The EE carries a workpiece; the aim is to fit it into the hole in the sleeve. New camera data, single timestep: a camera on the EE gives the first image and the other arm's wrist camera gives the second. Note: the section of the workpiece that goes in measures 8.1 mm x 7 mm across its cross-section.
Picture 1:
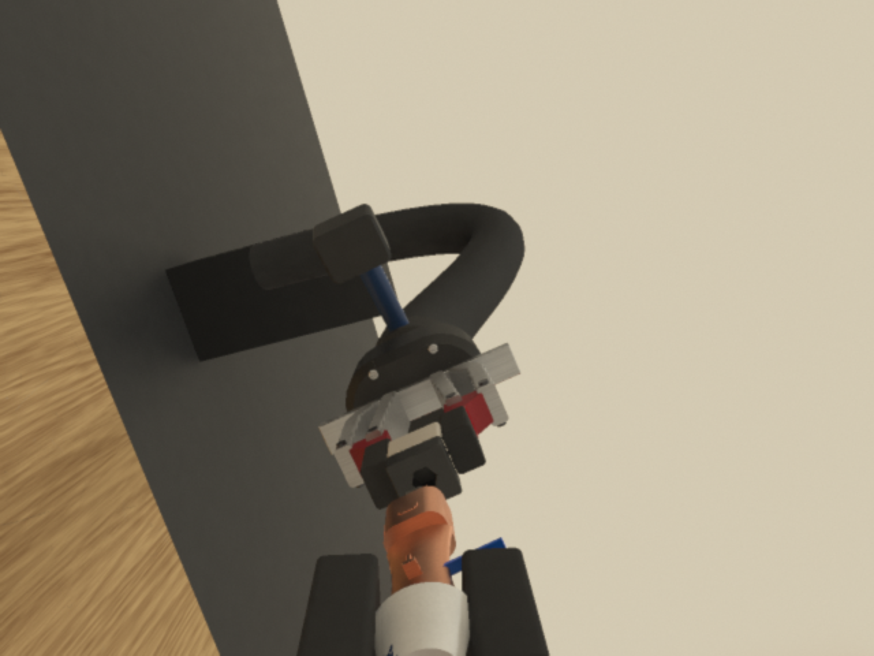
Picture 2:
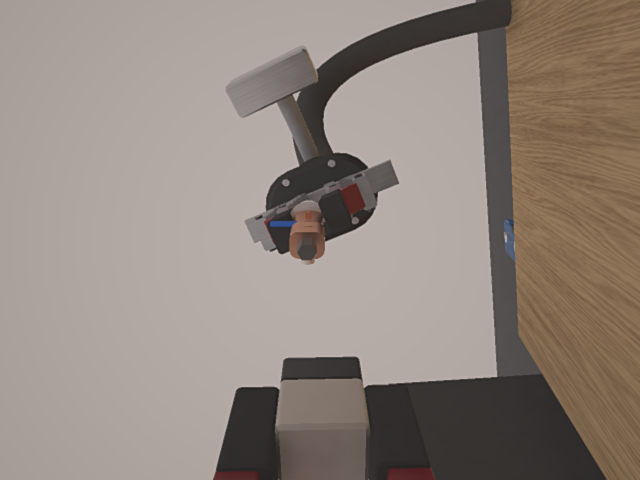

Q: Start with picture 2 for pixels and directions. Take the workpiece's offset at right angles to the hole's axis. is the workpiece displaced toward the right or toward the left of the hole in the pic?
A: toward the left

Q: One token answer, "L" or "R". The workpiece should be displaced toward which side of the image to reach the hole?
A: R

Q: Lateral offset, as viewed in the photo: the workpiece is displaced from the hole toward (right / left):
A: Left

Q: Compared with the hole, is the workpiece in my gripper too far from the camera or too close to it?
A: It's too close to the camera.

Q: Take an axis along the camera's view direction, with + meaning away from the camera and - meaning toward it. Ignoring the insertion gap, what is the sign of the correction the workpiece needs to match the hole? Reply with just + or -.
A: +
